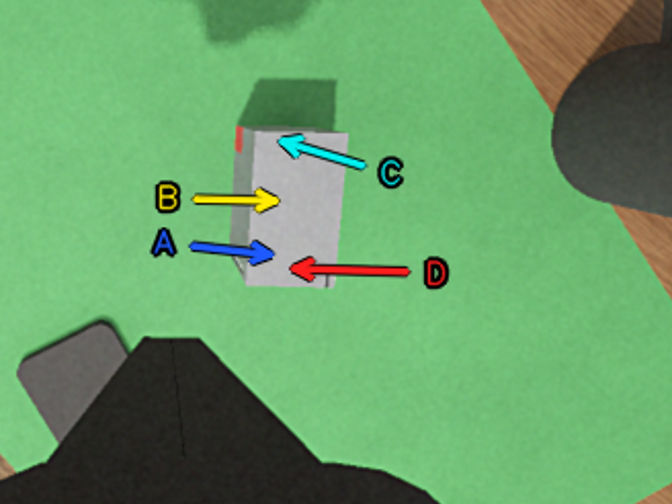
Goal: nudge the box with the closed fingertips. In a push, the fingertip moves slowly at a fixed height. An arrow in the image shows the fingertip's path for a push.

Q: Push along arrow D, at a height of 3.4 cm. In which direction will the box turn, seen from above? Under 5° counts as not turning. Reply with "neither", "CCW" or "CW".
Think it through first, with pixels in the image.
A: The push goes from (406, 271) to (294, 268).
In the image, it goes mostly left.
The center of mass is at (281, 200).
The push's line passes below the center of mass.
Pushing left, below the center of mass, turns it clockwise.
Answer: CW
